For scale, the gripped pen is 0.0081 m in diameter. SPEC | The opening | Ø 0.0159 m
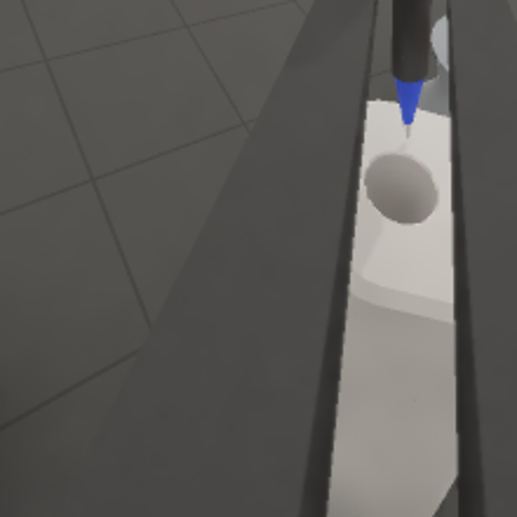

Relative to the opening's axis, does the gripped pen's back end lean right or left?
left

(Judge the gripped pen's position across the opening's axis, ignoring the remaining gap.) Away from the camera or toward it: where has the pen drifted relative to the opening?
Away from it

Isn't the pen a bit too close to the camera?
No

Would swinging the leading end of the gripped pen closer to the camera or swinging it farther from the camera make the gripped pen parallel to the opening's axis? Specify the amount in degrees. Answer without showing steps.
5° closer

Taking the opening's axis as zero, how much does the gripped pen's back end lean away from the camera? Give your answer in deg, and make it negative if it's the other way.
-5

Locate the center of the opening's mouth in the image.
(401, 186)

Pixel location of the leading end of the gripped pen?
(407, 137)

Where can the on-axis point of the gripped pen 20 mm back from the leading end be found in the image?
(410, 63)

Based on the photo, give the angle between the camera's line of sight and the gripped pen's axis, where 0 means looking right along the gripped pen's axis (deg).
44

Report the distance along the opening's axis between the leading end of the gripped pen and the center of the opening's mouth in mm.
1.0 mm

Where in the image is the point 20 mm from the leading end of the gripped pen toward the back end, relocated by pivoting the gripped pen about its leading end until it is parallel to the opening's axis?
(438, 68)

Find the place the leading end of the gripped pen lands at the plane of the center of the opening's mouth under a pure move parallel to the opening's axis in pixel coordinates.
(405, 140)

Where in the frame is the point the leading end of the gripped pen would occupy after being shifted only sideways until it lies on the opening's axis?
(403, 182)

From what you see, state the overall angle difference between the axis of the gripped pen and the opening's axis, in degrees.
18
